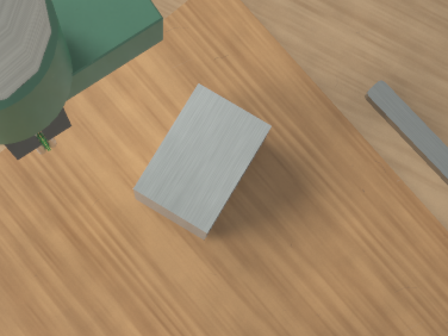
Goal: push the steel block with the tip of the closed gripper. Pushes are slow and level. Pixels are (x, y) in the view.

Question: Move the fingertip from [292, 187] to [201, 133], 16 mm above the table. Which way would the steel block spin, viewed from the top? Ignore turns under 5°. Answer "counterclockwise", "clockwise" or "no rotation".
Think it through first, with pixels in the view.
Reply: In the view, it goes mostly left.
The center of mass is at [201, 163].
The push's line passes above the center of mass.
Pushing left, above the center of mass, turns it counterclockwise.
Answer: counterclockwise
